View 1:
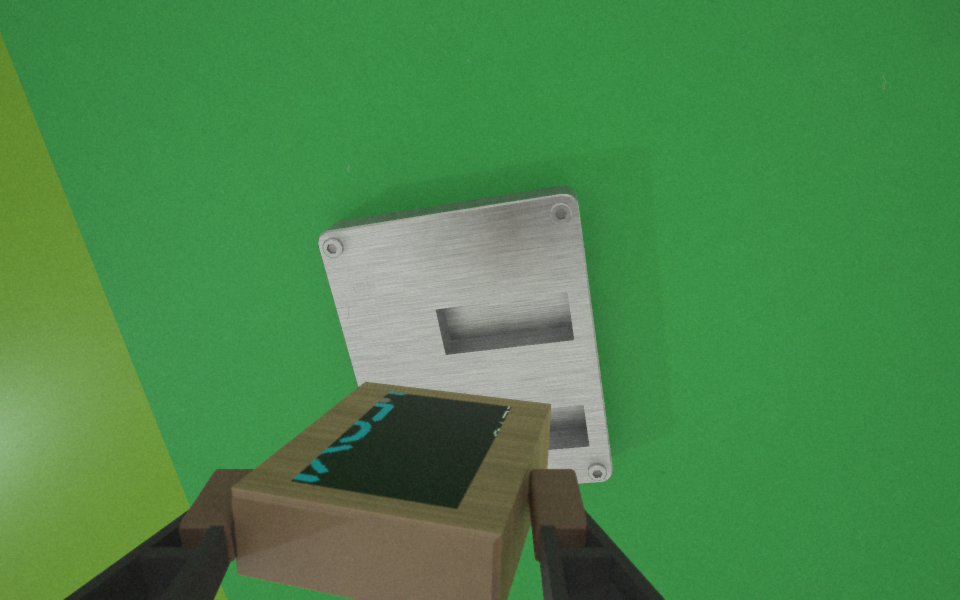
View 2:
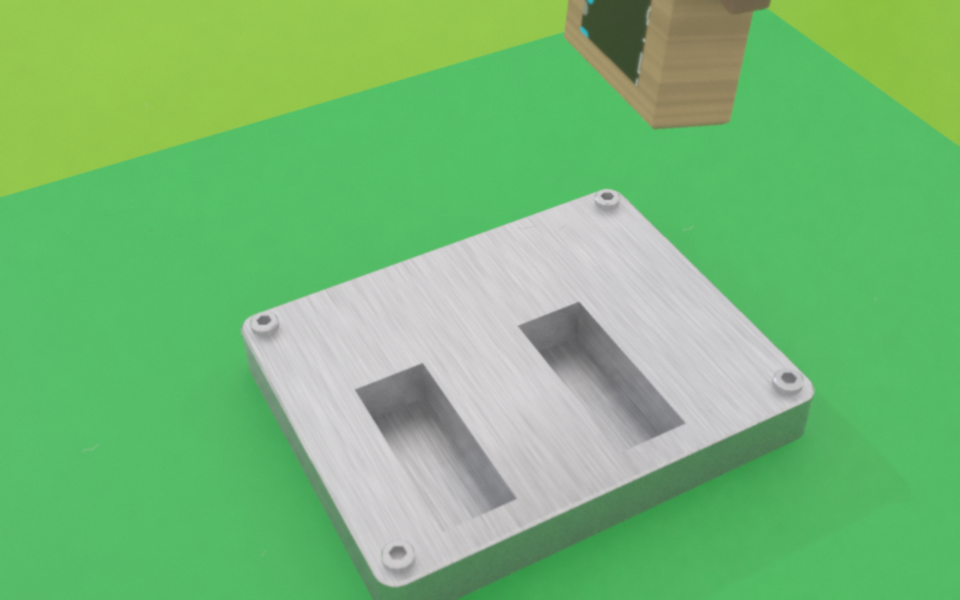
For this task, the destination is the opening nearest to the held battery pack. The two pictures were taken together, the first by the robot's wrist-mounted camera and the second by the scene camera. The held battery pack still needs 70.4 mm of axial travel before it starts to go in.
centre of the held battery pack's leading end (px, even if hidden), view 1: [455, 422]
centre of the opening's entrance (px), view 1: [504, 324]
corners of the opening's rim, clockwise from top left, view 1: [435, 309], [567, 292], [574, 340], [445, 355]
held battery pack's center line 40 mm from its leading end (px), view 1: [382, 524]
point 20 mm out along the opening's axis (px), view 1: [499, 351]
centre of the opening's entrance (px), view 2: [598, 372]
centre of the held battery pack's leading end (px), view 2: [640, 81]
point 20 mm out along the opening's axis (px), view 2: [602, 306]
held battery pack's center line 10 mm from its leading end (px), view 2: [649, 29]
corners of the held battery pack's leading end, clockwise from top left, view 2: [569, 42], [629, 40], [721, 125], [653, 129]
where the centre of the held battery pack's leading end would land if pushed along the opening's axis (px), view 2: [618, 349]
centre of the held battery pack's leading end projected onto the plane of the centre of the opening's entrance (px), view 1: [489, 303]

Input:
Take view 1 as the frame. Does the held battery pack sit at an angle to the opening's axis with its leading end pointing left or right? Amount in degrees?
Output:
right, 9°

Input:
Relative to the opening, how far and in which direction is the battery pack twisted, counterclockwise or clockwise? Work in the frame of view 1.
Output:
It's twisted 10° clockwise.

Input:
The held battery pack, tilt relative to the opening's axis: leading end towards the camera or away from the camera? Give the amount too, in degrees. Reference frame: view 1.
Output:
away, 7°

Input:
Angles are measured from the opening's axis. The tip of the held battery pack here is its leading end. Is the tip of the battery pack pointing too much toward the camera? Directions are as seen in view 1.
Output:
No

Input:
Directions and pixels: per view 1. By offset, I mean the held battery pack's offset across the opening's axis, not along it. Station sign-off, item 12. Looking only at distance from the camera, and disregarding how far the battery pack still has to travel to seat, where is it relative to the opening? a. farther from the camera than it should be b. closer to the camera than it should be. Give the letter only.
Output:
b

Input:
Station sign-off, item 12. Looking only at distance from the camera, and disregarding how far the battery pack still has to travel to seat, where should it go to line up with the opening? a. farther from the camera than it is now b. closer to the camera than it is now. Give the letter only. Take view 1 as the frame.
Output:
a

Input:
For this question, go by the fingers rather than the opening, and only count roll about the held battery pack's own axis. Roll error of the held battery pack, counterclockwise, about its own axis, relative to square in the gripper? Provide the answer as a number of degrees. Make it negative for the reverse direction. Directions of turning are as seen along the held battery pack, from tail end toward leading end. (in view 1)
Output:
-2
